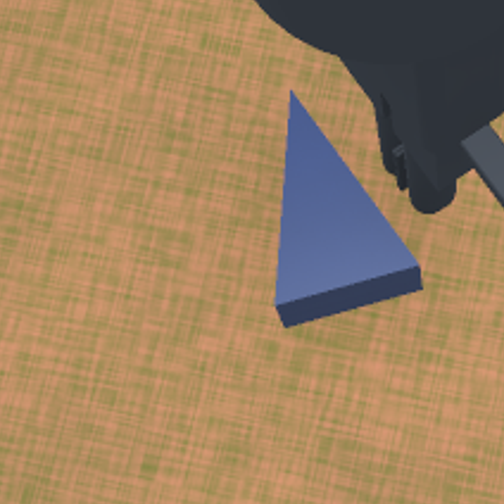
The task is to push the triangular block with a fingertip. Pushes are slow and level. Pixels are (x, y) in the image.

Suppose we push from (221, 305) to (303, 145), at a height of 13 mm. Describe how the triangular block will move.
It slides, and turns clockwise by about 15° (seen from above).
